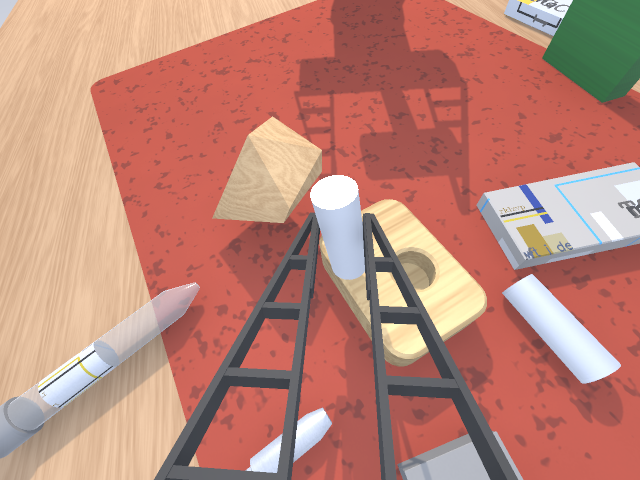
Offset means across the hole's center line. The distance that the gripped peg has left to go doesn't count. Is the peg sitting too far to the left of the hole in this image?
Yes

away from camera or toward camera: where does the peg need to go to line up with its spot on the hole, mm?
away from camera, 8.6 mm

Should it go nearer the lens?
No

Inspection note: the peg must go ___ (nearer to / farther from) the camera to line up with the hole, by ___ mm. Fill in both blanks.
Farther from, 8.6 mm

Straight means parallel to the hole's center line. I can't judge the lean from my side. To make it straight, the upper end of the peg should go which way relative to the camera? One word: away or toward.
toward

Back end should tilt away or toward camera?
toward

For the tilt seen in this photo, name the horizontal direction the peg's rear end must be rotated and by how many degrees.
Right, 8°

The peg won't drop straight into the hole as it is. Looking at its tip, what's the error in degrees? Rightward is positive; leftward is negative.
+8°

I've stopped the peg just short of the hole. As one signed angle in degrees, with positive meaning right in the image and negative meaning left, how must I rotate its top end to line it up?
8°
